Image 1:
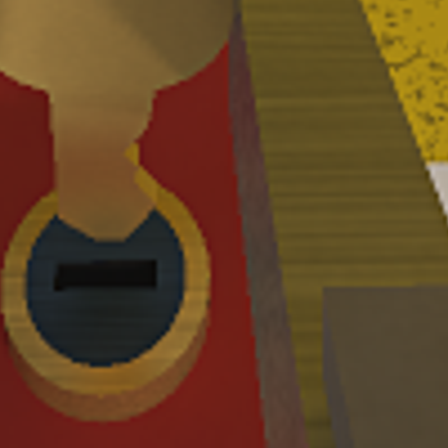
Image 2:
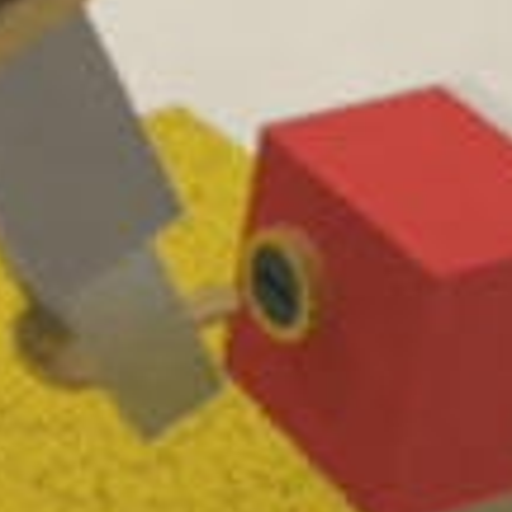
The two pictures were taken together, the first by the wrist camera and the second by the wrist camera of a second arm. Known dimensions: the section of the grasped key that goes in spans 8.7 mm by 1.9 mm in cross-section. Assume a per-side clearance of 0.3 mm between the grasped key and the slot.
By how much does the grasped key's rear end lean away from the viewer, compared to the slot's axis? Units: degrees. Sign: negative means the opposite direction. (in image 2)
2

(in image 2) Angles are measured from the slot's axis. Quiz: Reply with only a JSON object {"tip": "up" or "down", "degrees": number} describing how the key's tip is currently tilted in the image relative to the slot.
{"tip": "up", "degrees": 2}

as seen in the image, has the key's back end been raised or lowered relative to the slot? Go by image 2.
it's been lowered.
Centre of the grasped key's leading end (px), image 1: [111, 228]
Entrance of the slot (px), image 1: [105, 275]
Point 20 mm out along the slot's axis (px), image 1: [97, 139]
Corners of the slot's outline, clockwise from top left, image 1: [55, 262], [156, 259], [156, 288], [53, 290]
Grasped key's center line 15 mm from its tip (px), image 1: [106, 115]
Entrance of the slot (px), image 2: [274, 286]
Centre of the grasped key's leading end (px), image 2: [236, 294]
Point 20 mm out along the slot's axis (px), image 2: [170, 313]
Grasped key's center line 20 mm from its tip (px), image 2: [130, 326]
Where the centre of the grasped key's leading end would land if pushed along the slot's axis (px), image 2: [272, 284]
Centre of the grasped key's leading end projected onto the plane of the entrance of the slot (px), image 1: [113, 272]
